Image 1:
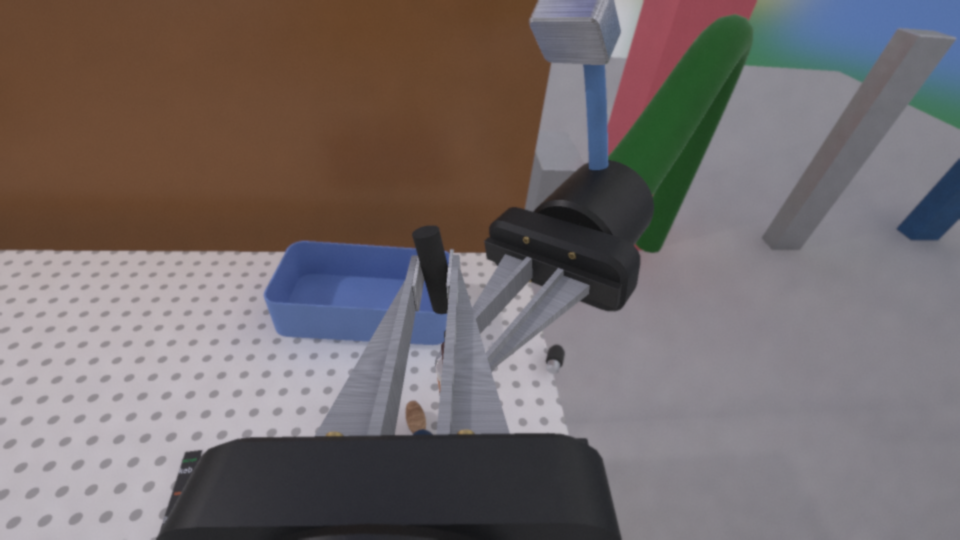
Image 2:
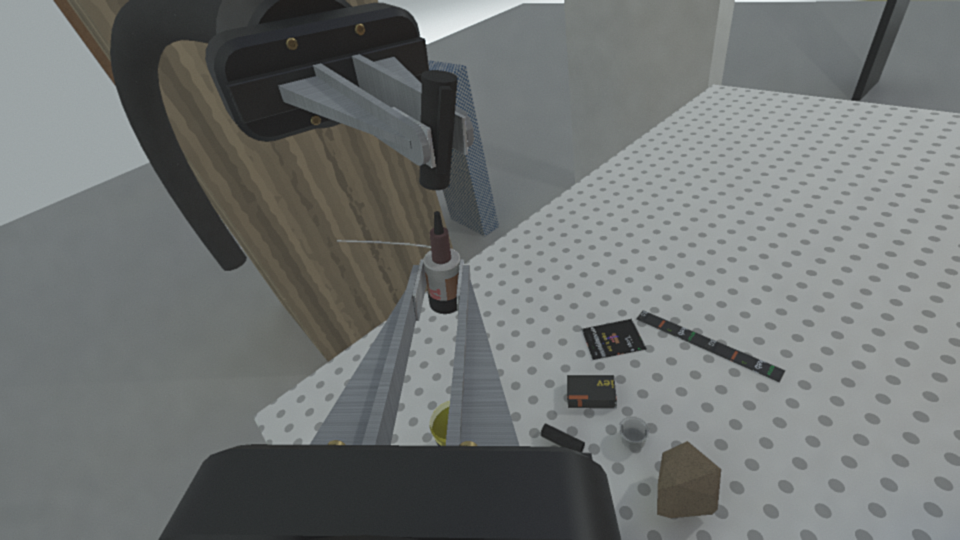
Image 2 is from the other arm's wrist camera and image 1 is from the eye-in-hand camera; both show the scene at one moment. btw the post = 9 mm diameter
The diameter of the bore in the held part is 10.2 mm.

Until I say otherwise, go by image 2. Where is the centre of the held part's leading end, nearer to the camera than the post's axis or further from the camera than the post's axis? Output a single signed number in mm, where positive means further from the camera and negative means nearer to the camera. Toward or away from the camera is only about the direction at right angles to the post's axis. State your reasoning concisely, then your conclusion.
Image 2: leading end at [434, 182], post at [436, 212]
Image 1: leading end at [444, 306], post at [446, 331]
Let g be the gap along the axis, d the offset away from image 2's camera, and s the offset to the right in image 2
s ≈ 0.3 mm
In image 2 it looks 11.8 mm out along the axis: 0.83 g + 0.55 d = 11.8
In image 1 it looks 11.8 mm out along the axis: 0.73 g - 0.54 d + 0.42 s = 11.8
Solving: g = 15.1 mm, d = -1.3 mm
Answer: -1.3

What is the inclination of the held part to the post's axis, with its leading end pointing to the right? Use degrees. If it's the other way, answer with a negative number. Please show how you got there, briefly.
Leading end at [434, 182]
30 mm back along its center line: [438, 107]
If it were straight, that would be at [426, 107]
The difference has a component of 11.5 px to the right
At about 2.86 px/mm, that's 11.5 / 2.86 = 4.0 mm
Its rear end leans asin(4.0 / 30) = 8° that way, so its leading end points to the left
Answer: -8

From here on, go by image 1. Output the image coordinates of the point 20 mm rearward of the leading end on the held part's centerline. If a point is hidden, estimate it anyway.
[435, 271]

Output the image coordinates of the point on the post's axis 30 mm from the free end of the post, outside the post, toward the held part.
[440, 284]

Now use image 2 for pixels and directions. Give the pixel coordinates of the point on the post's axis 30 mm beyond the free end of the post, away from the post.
[429, 146]

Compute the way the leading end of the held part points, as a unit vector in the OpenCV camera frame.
[-0.11, 0.75, 0.65]

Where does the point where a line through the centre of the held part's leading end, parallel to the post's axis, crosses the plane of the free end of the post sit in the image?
[437, 214]

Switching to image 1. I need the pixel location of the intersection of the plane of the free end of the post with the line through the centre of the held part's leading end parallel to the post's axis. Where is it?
[447, 329]
